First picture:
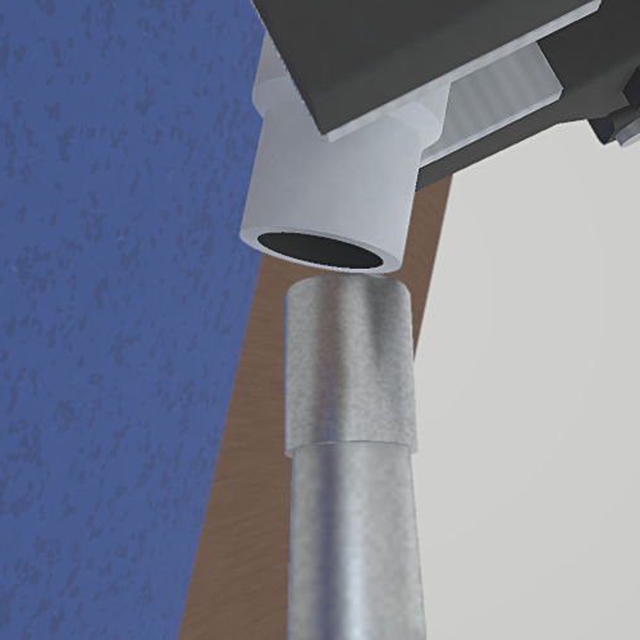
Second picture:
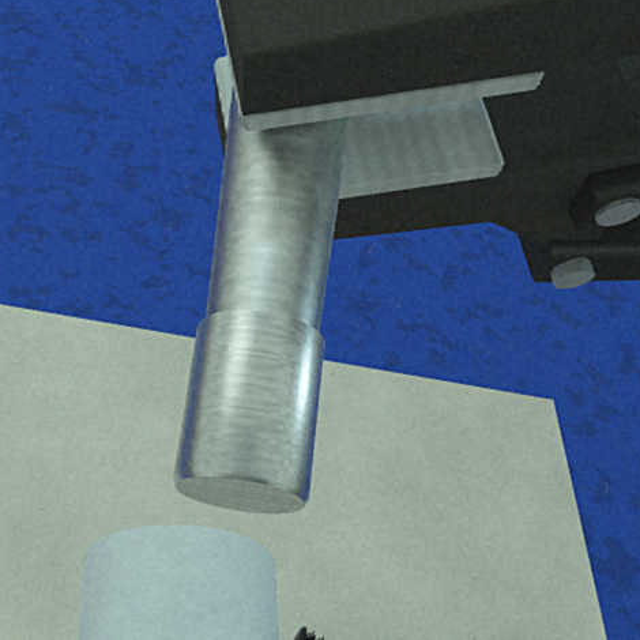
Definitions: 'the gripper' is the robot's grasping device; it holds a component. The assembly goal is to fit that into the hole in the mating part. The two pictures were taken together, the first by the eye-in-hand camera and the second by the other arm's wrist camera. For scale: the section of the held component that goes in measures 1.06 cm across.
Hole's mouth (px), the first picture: [320, 251]
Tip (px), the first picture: [346, 293]
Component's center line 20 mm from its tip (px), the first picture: [353, 538]
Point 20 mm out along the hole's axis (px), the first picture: [276, 473]
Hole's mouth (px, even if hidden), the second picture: [179, 564]
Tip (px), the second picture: [239, 496]
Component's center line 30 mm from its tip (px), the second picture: [282, 168]
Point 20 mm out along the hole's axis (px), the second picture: [183, 349]
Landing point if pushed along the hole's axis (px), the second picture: [240, 548]
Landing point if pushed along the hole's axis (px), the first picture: [355, 245]
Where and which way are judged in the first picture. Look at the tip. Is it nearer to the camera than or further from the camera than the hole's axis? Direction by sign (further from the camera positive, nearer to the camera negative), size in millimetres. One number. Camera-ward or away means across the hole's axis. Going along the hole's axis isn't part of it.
-4.9
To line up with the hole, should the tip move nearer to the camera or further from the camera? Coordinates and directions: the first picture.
Further
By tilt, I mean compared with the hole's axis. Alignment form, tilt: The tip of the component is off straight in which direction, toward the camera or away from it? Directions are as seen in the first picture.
The tip is off straight by 9° away from the camera.
